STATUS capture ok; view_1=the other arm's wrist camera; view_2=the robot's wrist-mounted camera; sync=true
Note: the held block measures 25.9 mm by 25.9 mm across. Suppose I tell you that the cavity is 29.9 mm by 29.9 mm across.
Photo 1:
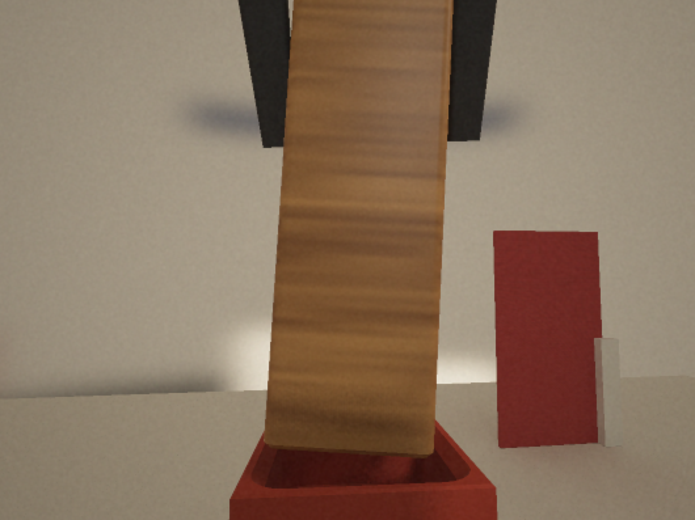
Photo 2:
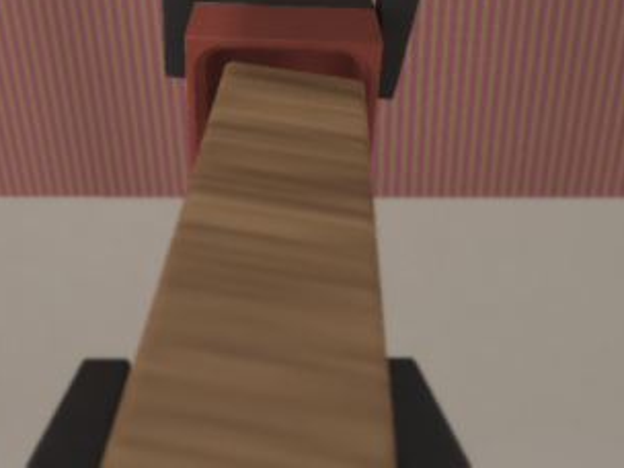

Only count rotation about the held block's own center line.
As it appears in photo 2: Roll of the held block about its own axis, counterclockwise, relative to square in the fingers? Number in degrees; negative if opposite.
-6

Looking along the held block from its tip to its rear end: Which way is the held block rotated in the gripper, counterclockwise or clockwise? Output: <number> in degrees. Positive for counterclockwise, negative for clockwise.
6

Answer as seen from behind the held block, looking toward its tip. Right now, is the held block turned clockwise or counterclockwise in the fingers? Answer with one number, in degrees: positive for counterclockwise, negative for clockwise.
-6

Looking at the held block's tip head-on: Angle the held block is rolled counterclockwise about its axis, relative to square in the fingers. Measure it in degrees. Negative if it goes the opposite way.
6
